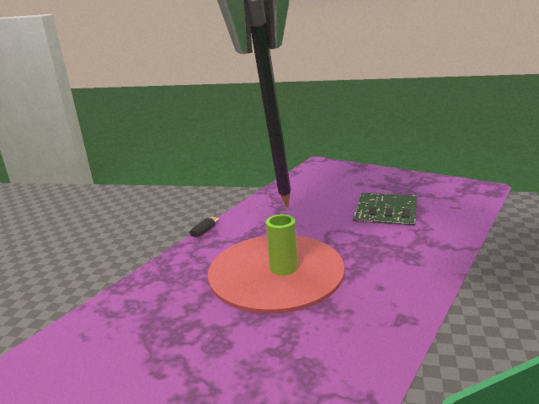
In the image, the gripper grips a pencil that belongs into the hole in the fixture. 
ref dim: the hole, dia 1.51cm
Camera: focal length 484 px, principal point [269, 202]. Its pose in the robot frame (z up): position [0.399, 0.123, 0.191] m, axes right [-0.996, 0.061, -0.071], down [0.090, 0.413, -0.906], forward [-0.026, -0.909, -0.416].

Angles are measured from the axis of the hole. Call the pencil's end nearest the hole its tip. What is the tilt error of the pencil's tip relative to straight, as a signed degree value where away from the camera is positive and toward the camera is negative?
+15.4°
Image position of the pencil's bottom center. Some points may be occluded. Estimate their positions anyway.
[287, 210]
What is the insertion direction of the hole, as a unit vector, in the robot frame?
[0.00, 0.00, -1.00]
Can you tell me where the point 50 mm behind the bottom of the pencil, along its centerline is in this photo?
[278, 149]
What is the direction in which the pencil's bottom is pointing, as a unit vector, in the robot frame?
[-0.09, -0.26, -0.96]
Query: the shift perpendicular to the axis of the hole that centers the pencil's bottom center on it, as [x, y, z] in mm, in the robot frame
[5.4, -0.3, 0.0]
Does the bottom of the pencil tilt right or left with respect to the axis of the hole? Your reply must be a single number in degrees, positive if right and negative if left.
+4.3
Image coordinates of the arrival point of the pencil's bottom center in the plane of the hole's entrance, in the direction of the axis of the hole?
[288, 220]
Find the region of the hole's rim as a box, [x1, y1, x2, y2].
[269, 215, 291, 225]
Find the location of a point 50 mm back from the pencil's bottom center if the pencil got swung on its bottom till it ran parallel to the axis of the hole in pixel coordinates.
[283, 139]
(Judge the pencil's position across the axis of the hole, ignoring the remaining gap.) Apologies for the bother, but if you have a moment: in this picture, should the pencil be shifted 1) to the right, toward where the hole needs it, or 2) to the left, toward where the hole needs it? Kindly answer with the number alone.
2
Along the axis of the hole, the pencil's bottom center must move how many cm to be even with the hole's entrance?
0.7 cm
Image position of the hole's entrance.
[280, 220]
